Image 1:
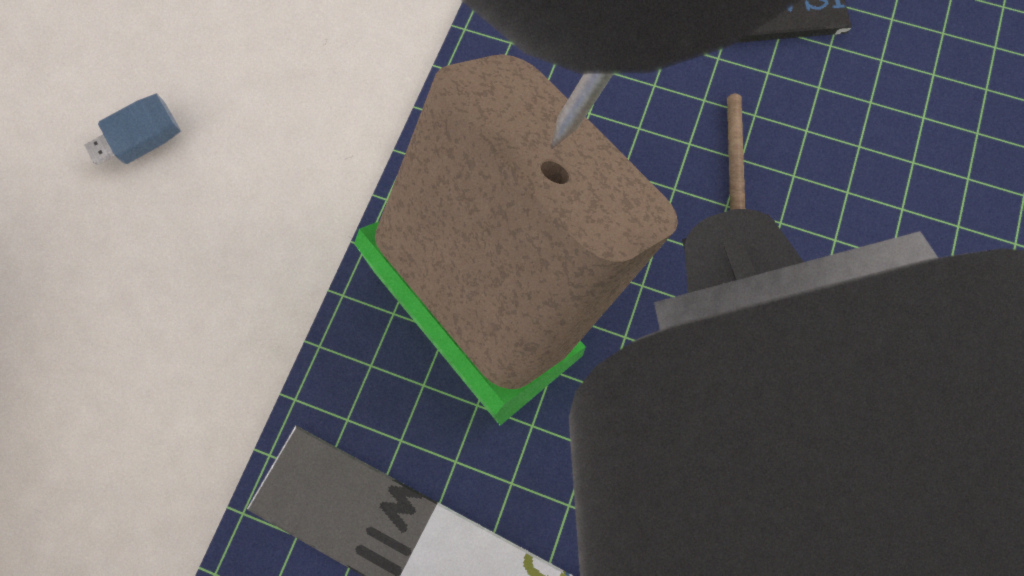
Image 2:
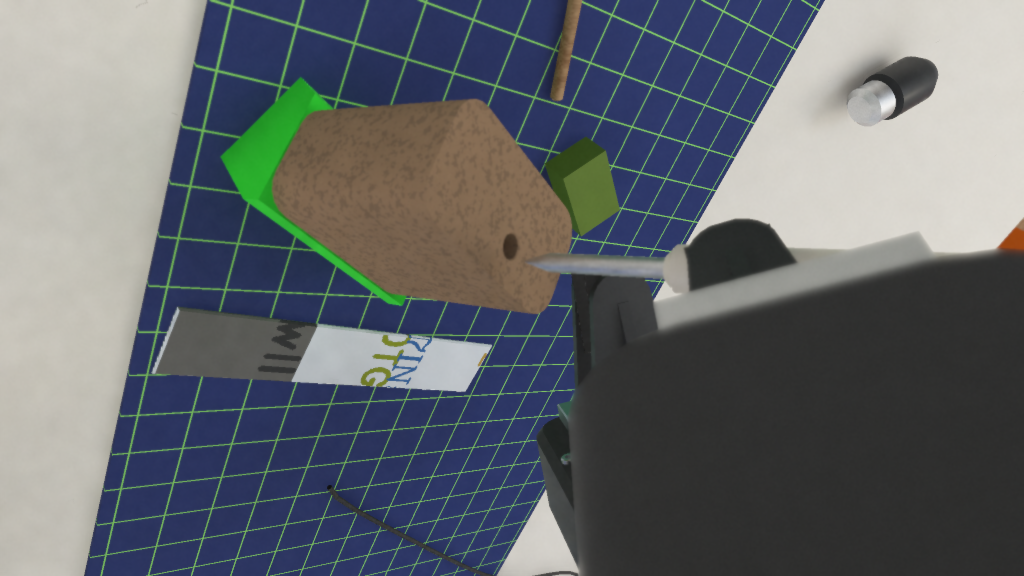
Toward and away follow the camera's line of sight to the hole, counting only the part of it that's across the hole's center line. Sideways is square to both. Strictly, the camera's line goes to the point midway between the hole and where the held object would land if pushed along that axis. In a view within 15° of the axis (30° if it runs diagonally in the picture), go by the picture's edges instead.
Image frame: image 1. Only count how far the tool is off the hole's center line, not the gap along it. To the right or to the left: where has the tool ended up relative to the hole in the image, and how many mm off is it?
To the left, 3.0 mm
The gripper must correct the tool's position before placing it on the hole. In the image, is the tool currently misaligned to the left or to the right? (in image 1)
To the left
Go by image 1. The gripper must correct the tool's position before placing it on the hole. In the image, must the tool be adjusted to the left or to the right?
To the right
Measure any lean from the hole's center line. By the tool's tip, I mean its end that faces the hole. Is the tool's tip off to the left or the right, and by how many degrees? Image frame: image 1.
The left, 2°
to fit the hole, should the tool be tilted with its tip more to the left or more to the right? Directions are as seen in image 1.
right
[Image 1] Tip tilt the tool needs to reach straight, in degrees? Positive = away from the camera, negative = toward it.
+2°
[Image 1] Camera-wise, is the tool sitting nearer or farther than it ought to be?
nearer
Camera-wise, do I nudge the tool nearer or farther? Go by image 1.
farther
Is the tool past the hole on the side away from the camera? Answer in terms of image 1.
No
